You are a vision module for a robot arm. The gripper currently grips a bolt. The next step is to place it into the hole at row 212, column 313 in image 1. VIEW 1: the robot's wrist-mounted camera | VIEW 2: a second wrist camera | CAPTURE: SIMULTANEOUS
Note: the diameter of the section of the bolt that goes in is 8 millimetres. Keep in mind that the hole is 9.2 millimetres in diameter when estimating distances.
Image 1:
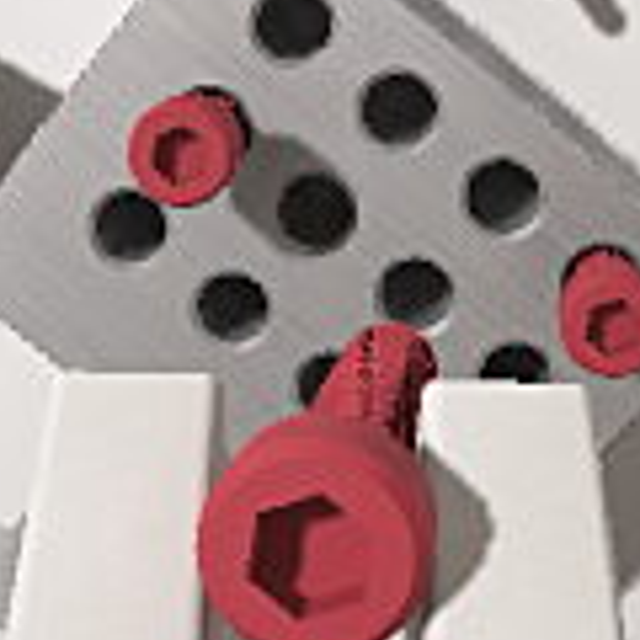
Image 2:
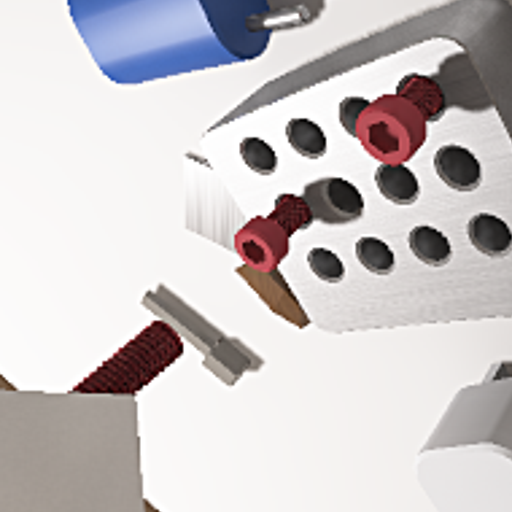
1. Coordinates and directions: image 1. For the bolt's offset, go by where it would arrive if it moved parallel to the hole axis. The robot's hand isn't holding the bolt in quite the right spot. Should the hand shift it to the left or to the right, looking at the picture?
It should shift it to the left.
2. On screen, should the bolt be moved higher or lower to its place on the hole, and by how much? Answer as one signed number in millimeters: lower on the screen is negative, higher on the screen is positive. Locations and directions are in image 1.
-2.3 mm
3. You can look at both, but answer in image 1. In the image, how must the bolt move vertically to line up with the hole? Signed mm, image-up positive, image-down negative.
-2.3 mm
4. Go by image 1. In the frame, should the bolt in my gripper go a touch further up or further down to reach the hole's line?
down
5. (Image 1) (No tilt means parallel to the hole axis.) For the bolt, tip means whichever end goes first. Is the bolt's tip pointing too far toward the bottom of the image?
Yes
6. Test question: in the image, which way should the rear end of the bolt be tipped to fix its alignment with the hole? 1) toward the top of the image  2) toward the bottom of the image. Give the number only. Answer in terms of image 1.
2
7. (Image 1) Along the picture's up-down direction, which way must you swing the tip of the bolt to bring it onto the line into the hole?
Upward
